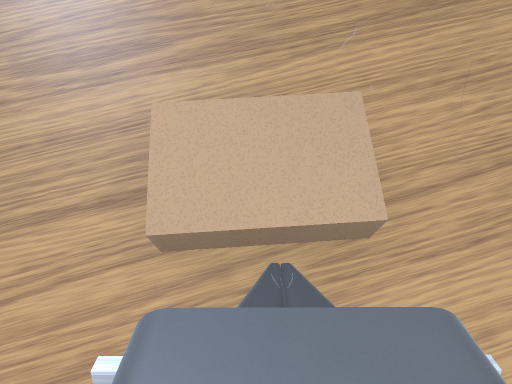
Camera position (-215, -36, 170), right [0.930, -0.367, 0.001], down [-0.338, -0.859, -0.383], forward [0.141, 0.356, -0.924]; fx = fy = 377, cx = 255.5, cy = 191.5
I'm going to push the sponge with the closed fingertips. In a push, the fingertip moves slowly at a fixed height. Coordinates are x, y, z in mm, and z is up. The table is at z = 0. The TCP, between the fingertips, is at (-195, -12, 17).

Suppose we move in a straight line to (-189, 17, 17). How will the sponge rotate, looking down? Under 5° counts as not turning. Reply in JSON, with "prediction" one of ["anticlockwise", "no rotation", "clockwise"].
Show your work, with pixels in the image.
The push goes from (280, 267) to (267, 200).
In the image, it goes mostly up.
The center of mass is at (261, 171).
The push's line passes through the center of mass.
Pushing up, through the center of mass, slides it with almost no turn.
Answer: {"prediction": "no rotation"}
